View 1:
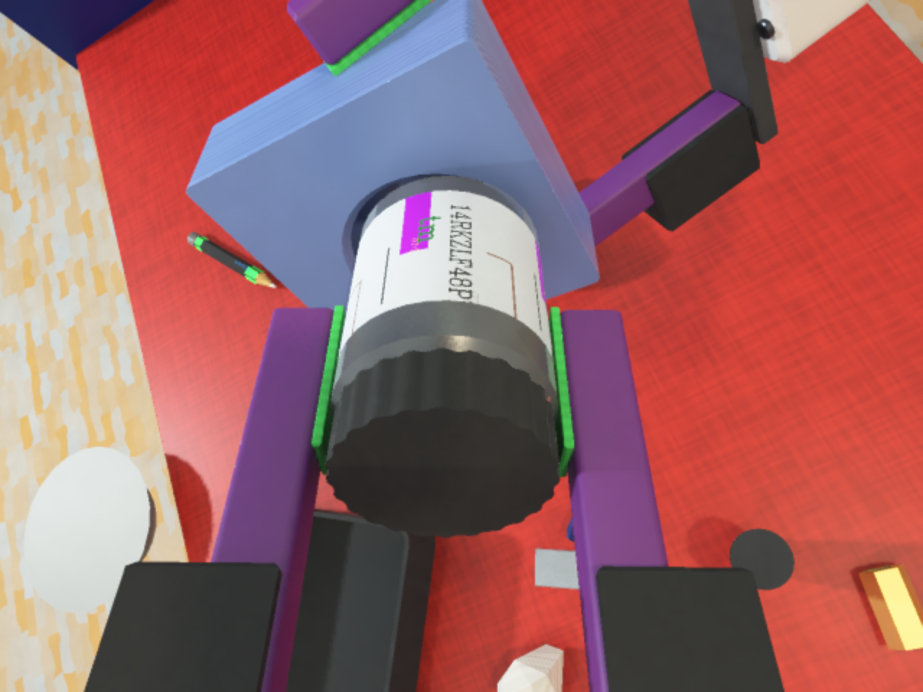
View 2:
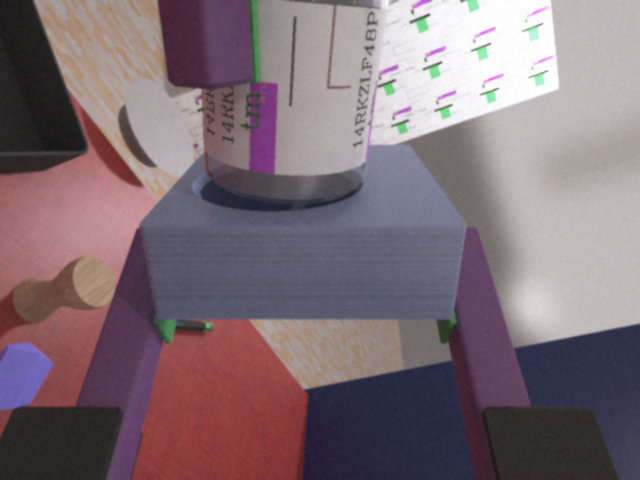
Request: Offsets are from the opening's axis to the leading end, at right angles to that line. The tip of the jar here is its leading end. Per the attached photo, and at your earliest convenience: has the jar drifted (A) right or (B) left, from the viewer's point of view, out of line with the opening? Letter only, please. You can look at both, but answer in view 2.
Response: A
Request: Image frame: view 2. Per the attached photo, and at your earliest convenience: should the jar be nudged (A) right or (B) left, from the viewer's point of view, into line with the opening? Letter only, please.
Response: B
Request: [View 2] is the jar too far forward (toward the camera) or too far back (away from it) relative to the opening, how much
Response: too far forward, 4.6 mm
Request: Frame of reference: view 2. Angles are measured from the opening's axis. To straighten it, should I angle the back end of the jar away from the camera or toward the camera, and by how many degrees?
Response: Away from the camera, 3.3 degrees
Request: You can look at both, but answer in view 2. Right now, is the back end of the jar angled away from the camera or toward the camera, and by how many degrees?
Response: Toward the camera, 3.3 degrees
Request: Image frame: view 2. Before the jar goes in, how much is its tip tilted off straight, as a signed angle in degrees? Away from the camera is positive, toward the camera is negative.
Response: +3.3°
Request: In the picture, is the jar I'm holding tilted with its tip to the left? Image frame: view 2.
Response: Yes
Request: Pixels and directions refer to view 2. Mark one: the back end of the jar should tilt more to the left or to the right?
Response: left
